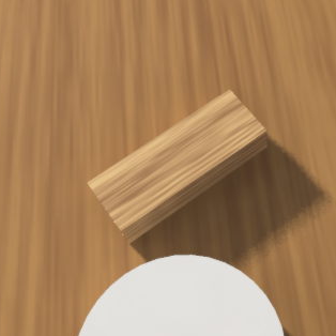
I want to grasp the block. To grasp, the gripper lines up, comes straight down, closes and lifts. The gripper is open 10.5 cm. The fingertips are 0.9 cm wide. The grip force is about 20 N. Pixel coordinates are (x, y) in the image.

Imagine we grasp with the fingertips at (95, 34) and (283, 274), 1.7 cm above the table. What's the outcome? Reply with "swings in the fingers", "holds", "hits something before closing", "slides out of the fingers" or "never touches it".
never touches it
